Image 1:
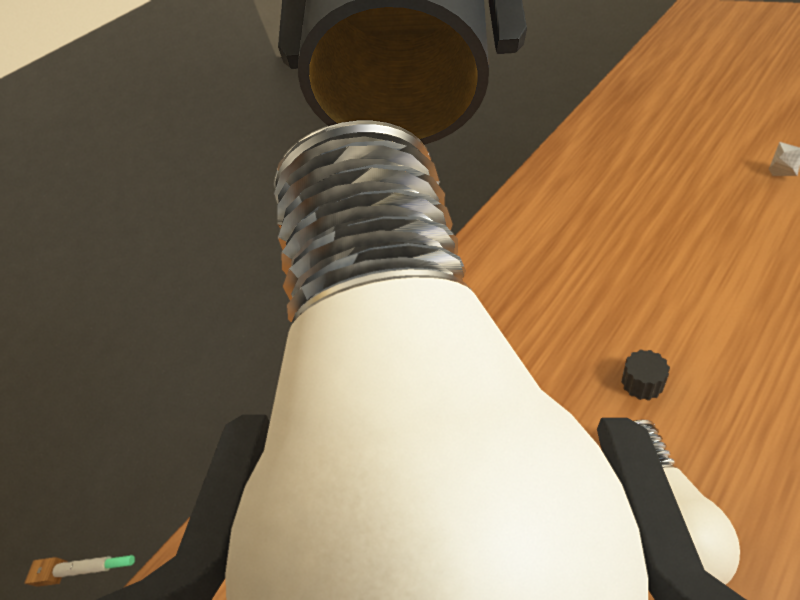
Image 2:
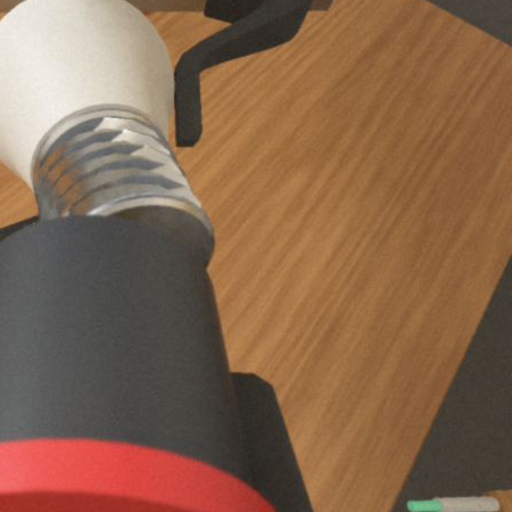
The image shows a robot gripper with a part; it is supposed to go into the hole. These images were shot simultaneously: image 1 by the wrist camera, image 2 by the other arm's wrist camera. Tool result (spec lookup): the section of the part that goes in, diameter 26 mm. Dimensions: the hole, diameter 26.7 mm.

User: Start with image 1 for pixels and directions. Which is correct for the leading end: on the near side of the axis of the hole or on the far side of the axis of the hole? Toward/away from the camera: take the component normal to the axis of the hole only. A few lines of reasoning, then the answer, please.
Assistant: Image 1: leading end at x=354, y=177, hole at x=393, y=85
Image 2: leading end at x=135, y=266, hole at x=91, y=309
Let g be the gap along the axis, d the offset away from image 1's camera, and s the offset to the right in image 1
s ≈ -5.5 mm
In image 1 it looks 13.8 mm out along the axis: 0.69 g + 0.72 d + 0.03 s = 13.8
In image 2 it looks 6.8 mm out along the axis: 0.74 g - 0.67 d - 0.1 s = 6.8
Solving: g = 13.9 mm, d = 6.1 mm
Answer: Far side

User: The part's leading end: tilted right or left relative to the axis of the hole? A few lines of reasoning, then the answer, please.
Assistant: Leading end at x=354, y=177
50 mm back along its center line: x=423, y=511
If it were straight, that would be at x=332, y=520
The difference has a component of 89.2 px right
At about 8.4 px/mm, that's 89.2 / 8.4 = 10.6 mm
Its rear end leans asin(10.6 / 50) = 12° that way, so its leading end points left
Answer: Left

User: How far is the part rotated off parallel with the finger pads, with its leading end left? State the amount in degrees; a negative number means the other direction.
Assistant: 13

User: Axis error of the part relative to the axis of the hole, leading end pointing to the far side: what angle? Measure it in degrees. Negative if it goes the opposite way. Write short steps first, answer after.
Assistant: If it were straight, the part would be seen about 54° from end-on
It's seen about 50° from end-on
Its rear end leans 54 - 50 = 4° to the near side, so its leading end points to the far side
Answer: 4
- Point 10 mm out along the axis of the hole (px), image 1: x=391, y=134
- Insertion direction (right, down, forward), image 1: [0.02, -0.93, 0.38]
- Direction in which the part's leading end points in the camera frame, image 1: [-0.20, -0.89, 0.42]
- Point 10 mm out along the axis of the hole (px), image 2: x=93, y=256
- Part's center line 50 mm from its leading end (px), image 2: x=77, y=103
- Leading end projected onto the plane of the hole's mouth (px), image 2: x=139, y=338
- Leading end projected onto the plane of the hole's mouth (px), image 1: x=358, y=110

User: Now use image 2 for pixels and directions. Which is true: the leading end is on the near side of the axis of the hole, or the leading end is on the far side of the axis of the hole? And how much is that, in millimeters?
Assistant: Far side, 5.5 mm

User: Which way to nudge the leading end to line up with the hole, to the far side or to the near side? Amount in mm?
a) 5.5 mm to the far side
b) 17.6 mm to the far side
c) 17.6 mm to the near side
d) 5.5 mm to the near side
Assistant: d
